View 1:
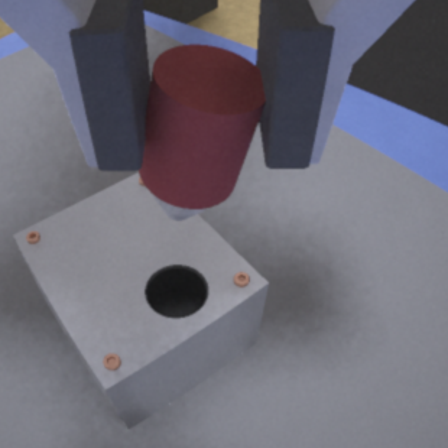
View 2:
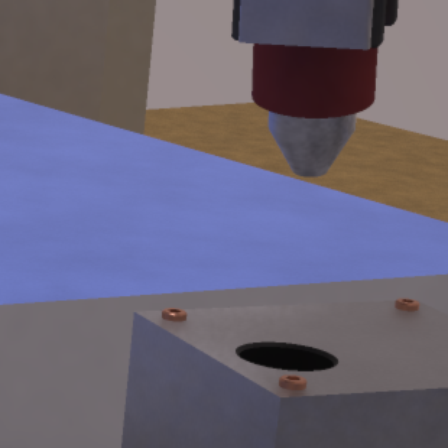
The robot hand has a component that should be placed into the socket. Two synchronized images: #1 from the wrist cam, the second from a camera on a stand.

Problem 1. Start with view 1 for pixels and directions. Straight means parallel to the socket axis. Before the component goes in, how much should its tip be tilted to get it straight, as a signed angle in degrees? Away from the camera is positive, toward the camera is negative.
-4°

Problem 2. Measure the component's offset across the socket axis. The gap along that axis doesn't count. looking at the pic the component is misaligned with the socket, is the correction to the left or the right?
to the left

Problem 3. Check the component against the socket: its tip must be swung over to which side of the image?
Right

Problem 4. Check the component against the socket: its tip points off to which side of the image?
Left
